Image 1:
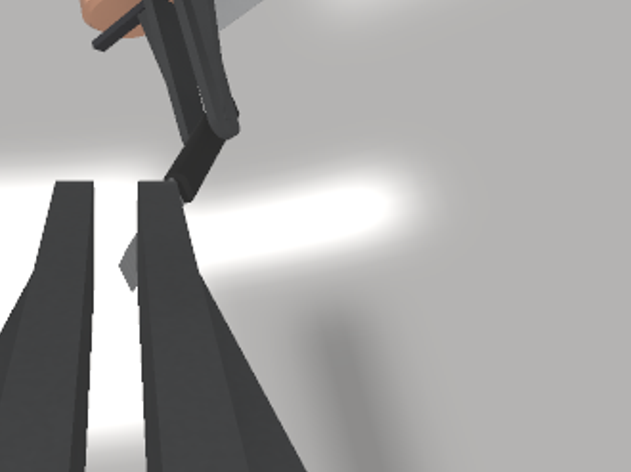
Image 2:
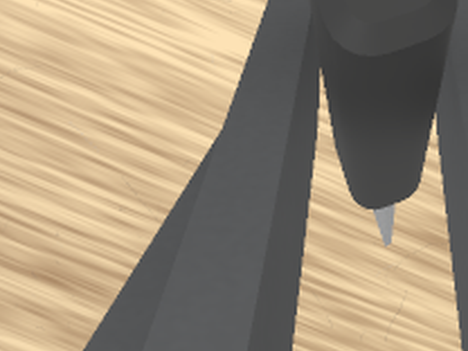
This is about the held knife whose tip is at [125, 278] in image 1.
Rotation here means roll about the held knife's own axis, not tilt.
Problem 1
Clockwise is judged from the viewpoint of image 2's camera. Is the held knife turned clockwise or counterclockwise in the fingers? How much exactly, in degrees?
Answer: Counterclockwise, 19°
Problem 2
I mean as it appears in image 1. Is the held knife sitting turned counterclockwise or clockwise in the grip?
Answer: Clockwise
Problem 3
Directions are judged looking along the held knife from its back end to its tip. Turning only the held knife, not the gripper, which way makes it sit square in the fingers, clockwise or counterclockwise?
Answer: Clockwise
